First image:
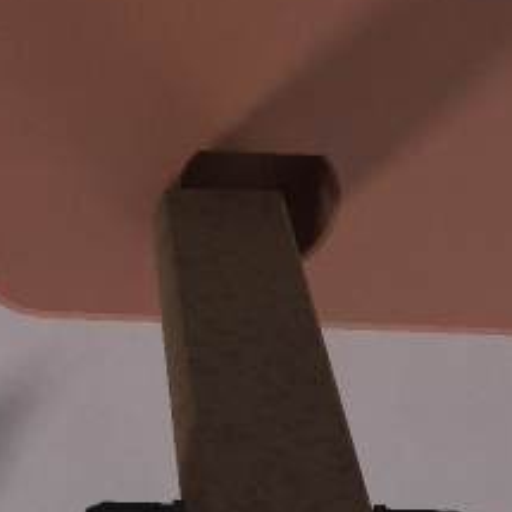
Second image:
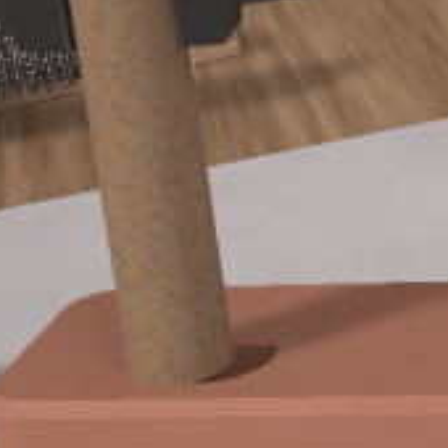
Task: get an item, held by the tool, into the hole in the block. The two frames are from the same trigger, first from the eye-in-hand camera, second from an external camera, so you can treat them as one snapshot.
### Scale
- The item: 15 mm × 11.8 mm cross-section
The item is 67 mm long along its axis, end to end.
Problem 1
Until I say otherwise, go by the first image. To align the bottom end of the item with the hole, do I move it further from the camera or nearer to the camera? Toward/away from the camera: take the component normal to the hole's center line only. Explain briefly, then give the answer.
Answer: The first image: tip at [219, 225], hole at [257, 200]
The second image: tip at [181, 362], hole at [214, 356]
Let g be the gap along the axis, d the offset away from the first image's camera, and s the offset to the right in the first image
s ≈ -4.6 mm
In the first image it looks 1.6 mm out along the axis: 0.43 g + 0.9 d + 0.03 s = 1.6
In the second image it looks 0.0 mm out along the axis: 0.93 g - 0.37 d - 0.04 s = 0.0
Solving: g = 0.5 mm, d = 1.7 mm
Answer: Nearer
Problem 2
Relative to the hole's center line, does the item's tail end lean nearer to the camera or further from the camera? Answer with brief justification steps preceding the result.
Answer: If it were straight, the item would be seen about 26° from end-on
It's seen about 29° from end-on
Its tail end leans 29 - 26 = 3° further from the camera, so its tip points nearer to the camera
Answer: Further
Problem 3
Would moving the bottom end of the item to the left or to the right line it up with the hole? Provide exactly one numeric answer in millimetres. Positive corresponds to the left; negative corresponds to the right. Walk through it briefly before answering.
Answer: Tip at [219, 225], hole at [257, 200]
Gap along the axis ≈ 0.5 mm
Pushed straight in, it lands at [219, 223]
Its miss has a component of 41.9 px to the left
Scale that way ≈ 9.14 px/mm
Offset = 41.9 / 9.14 = 4.6 mm
Answer: -4.6
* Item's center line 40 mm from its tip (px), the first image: [263, 450]
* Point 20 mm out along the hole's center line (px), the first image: [280, 287]
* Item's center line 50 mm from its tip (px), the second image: [131, 32]
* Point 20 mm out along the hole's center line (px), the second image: [197, 226]
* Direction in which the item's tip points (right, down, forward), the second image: [0.08, 0.95, 0.29]
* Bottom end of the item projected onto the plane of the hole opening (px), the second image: [182, 365]
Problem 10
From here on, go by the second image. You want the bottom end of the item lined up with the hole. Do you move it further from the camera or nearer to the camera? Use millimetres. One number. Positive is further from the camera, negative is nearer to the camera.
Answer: 1.2
